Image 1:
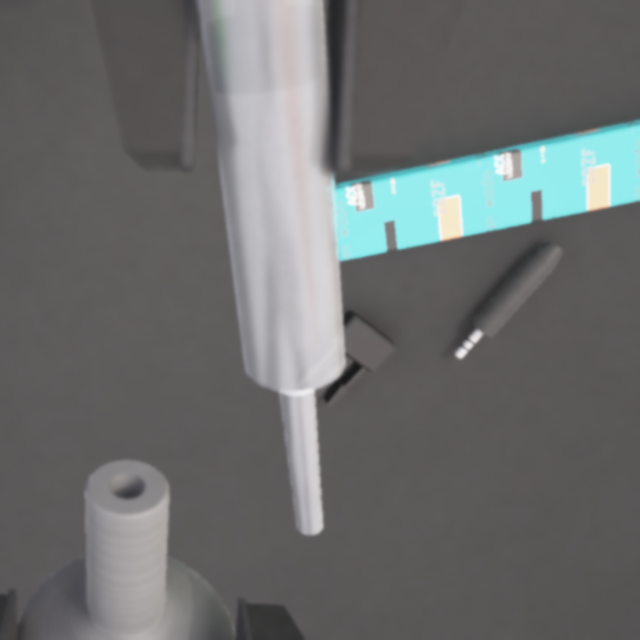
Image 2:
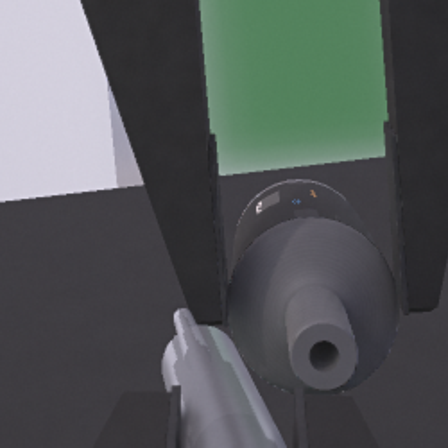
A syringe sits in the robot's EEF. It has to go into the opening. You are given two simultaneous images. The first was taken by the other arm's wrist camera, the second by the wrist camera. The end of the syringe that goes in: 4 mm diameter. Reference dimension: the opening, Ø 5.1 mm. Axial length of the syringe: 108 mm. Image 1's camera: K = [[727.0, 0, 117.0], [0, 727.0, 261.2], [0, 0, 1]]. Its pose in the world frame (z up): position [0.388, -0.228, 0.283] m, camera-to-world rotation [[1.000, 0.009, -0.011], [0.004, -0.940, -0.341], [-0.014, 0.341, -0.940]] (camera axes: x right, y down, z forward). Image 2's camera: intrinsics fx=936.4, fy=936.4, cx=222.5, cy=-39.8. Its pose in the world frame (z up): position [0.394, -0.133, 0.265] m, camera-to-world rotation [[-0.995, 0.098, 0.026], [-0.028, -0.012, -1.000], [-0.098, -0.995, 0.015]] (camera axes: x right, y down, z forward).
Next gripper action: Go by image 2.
Swing the syringe's back end 10° left, pivoting on its leading end. Shift the syringe 23.6 mm right and 6.2 mm farther from the camera. Then guide it straight in.
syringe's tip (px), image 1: (309, 525)
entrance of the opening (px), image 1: (127, 486)
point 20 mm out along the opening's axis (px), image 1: (128, 362)
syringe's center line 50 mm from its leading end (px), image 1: (272, 139)
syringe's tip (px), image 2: (182, 317)
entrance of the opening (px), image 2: (324, 356)
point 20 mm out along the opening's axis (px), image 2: (334, 401)
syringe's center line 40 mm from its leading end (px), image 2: (216, 406)
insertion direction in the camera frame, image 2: [0.04, 0.09, 0.99]
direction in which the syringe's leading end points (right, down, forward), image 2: [-0.15, 0.10, 0.98]
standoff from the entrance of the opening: 1.8 mm
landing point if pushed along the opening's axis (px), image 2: (183, 314)
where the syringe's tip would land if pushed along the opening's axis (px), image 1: (307, 536)

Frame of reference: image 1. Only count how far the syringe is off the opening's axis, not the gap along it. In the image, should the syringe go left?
Yes

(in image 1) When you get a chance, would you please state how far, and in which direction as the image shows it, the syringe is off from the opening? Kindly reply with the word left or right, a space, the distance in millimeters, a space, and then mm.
right 23.9 mm
